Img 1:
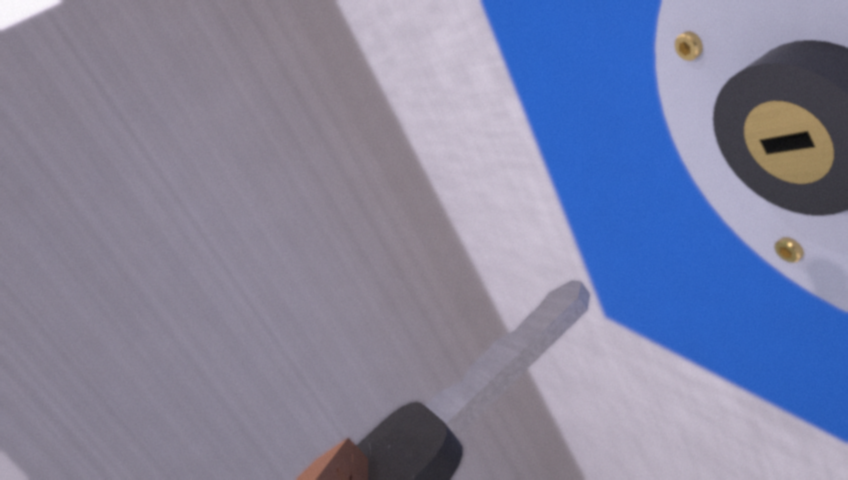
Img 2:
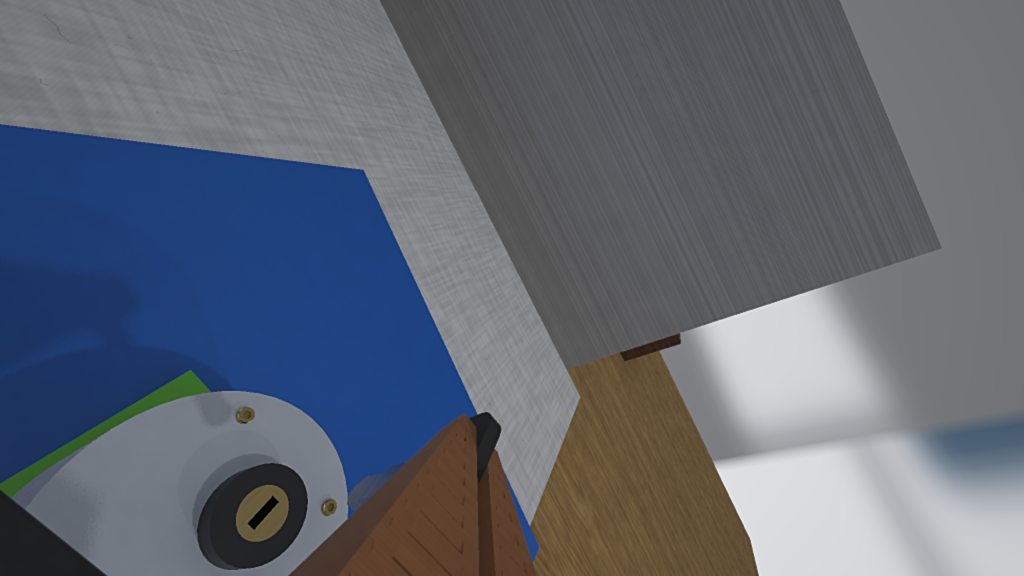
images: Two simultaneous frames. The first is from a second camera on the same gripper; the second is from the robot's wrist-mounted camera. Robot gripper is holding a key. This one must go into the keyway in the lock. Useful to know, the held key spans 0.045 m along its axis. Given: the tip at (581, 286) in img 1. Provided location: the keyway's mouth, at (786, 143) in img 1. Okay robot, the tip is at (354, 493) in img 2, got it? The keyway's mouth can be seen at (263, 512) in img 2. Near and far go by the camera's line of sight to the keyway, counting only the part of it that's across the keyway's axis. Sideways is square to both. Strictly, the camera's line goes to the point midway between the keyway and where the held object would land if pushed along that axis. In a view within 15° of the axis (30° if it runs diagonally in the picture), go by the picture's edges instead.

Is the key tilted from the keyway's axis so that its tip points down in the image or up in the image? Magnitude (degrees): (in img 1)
Up, 7°
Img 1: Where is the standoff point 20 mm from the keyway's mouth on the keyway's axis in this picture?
(693, 211)
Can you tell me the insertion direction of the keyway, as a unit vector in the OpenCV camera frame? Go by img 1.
[0.81, -0.53, 0.22]
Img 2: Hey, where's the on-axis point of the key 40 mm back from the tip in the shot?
(466, 455)
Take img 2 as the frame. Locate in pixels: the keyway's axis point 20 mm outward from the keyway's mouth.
(302, 503)
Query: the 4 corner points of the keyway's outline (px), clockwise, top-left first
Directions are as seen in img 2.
(272, 495), (279, 501), (253, 530), (247, 523)
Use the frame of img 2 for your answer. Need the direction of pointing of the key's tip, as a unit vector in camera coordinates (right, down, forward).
[-0.74, 0.45, 0.49]
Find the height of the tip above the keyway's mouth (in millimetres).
41.1 mm
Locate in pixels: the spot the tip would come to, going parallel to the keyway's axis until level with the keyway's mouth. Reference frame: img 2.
(266, 513)
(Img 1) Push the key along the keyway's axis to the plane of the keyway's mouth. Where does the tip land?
(783, 138)
